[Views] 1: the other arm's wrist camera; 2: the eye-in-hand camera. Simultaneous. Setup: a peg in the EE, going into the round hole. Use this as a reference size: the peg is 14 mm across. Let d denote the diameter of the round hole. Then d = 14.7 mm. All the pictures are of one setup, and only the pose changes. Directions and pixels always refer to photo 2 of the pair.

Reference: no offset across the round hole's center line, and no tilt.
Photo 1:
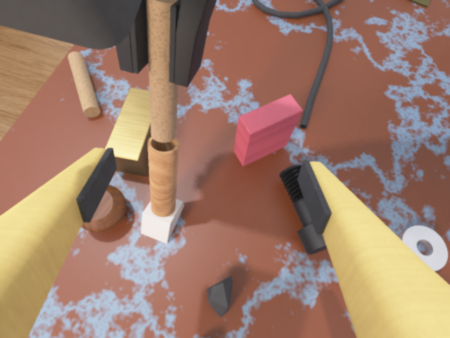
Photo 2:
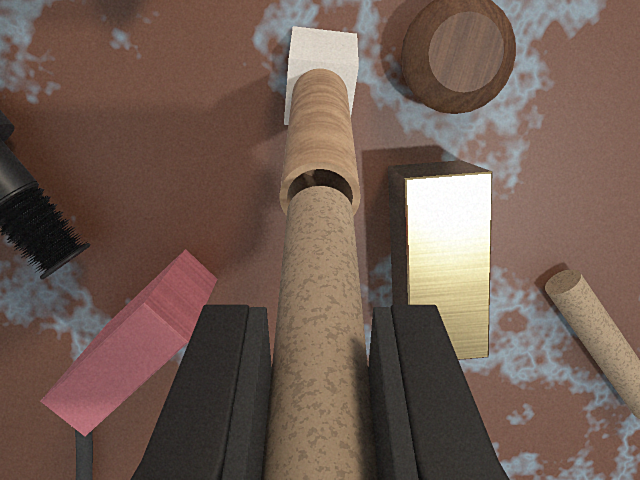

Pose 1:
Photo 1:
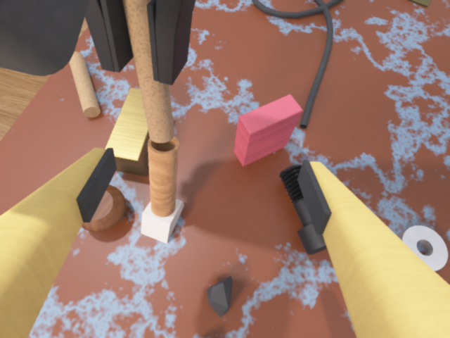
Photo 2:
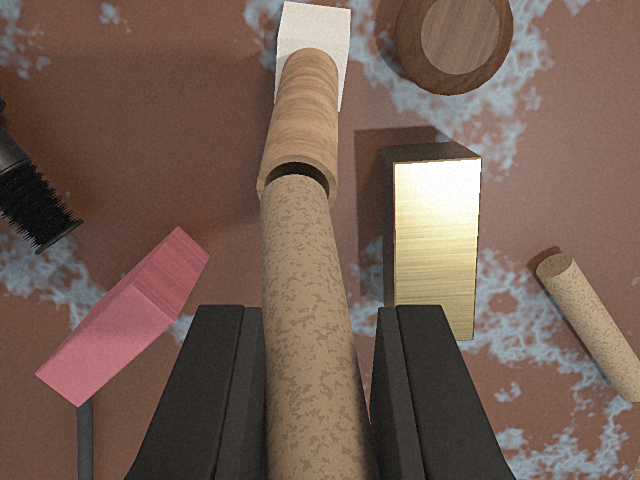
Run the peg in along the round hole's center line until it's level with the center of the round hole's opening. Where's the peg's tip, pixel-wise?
(296, 181)
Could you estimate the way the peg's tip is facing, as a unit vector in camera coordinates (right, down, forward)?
[-0.10, -0.64, 0.76]
